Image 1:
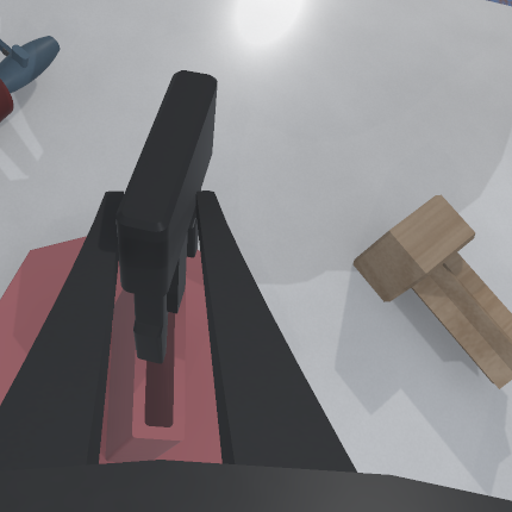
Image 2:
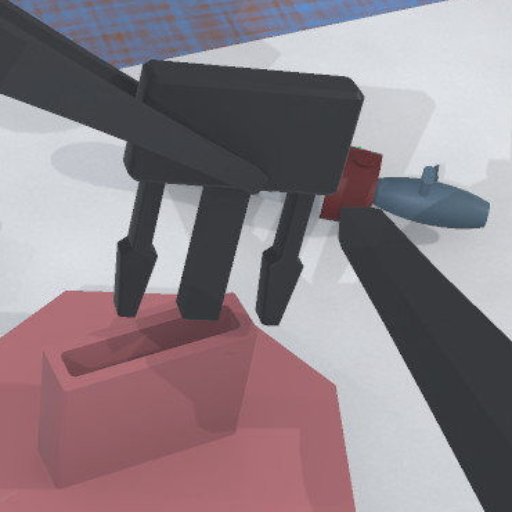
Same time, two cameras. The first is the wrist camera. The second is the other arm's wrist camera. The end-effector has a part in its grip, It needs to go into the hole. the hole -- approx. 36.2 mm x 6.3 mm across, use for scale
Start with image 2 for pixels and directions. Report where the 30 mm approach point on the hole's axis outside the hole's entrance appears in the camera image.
(166, 235)
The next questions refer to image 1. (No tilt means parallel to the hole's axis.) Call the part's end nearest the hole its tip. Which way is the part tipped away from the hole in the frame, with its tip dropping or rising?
dropping
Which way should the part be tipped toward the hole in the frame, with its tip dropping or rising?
rising
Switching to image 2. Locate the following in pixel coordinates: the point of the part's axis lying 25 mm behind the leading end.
(224, 200)
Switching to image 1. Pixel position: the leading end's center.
(168, 299)
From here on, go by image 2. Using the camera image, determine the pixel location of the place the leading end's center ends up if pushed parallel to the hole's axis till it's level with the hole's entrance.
(193, 329)
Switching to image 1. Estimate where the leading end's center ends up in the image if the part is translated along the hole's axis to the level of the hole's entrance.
(163, 306)
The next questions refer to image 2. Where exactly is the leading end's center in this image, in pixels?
(196, 313)
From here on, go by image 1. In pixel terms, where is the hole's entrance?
(160, 343)
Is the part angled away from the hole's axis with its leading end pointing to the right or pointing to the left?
right
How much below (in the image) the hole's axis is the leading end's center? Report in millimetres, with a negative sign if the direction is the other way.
-8.7
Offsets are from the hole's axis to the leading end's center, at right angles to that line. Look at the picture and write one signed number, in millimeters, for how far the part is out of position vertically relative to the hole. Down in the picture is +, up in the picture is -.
-8.7 mm
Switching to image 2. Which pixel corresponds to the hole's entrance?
(151, 340)
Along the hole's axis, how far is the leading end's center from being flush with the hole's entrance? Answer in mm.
5.1 mm
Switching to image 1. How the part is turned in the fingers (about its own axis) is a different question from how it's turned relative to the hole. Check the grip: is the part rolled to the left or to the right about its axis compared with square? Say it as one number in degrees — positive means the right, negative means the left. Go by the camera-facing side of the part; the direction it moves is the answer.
-15.6
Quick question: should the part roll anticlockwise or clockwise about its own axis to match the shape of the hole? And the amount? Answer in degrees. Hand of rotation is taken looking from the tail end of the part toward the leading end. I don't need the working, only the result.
15.6° anticlockwise
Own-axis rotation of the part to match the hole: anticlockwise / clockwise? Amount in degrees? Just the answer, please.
15.6° anticlockwise
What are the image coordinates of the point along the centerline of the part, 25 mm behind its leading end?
(169, 229)
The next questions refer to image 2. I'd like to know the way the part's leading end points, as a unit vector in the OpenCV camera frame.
[-0.14, 0.87, 0.47]
